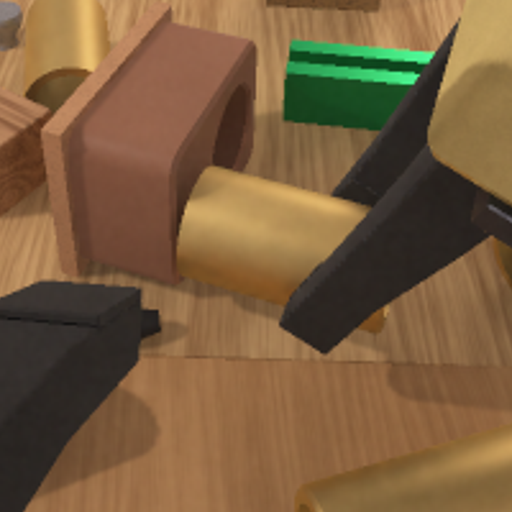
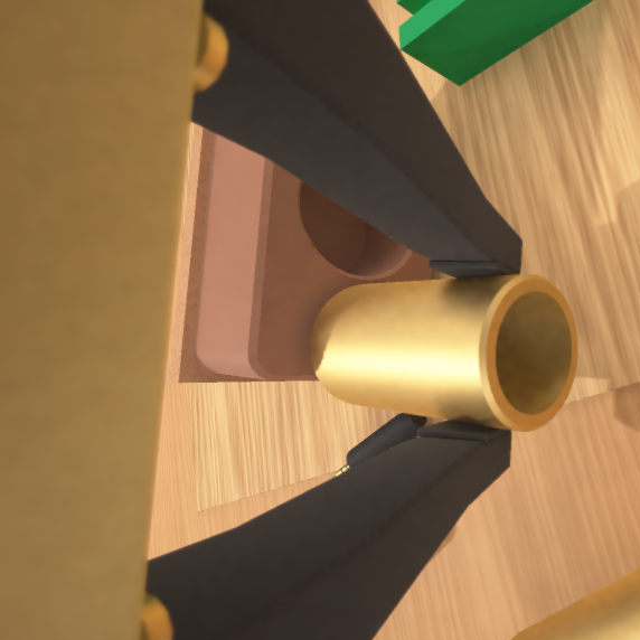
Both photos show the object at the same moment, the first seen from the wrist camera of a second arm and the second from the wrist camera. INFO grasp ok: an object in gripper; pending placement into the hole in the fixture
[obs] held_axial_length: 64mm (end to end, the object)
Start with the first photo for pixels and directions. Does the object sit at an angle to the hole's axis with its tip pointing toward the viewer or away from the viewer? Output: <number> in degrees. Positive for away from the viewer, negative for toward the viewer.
0
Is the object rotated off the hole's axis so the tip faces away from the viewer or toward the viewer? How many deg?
0 degrees
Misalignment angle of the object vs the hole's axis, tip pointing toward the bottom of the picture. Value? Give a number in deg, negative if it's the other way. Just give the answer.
0
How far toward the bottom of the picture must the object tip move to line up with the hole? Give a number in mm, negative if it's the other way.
-29.6
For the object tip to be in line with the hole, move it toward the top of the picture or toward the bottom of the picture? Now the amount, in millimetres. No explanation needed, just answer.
up, 29.6 mm
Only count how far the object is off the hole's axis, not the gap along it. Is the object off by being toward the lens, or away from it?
Toward the lens, 26.8 mm.
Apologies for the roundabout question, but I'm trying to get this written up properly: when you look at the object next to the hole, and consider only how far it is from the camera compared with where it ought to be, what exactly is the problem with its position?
It's too close to the camera
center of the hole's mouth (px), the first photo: (232, 138)
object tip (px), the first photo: (199, 220)
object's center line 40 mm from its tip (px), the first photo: (319, 254)
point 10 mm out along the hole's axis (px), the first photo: (258, 144)
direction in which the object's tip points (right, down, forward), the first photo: [-0.94, -0.21, 0.26]
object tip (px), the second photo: (369, 344)
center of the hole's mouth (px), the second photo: (364, 213)
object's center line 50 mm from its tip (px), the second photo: (493, 350)
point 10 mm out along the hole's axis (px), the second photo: (385, 209)
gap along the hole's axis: 3.5 mm
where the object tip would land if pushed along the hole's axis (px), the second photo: (362, 344)
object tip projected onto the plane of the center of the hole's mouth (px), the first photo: (189, 217)
